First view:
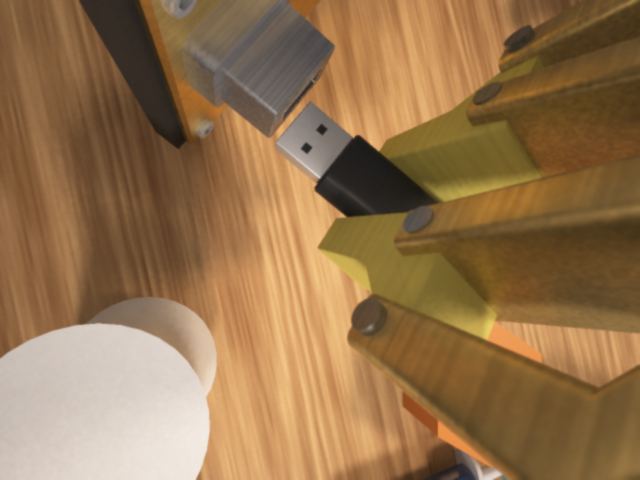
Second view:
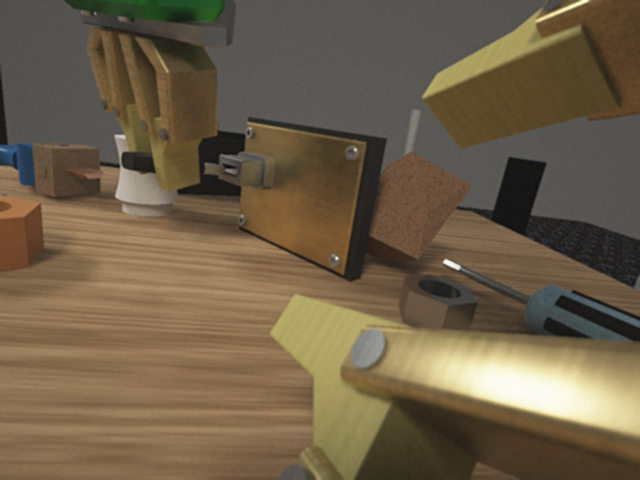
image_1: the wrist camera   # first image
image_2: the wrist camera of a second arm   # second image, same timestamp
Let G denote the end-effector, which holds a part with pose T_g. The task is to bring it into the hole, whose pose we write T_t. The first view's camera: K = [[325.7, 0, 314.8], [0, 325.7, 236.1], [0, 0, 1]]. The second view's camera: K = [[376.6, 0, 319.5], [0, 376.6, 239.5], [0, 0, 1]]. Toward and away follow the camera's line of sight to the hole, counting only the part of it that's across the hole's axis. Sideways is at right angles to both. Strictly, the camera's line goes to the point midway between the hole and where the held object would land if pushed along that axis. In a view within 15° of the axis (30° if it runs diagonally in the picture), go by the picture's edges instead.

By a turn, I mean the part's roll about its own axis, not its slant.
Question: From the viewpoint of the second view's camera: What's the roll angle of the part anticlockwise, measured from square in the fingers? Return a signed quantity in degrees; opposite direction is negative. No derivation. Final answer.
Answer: 9.1
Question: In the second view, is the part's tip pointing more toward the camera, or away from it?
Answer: Away
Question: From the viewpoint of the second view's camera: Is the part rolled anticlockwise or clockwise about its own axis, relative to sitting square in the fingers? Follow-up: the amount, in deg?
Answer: Anticlockwise, 9.1°
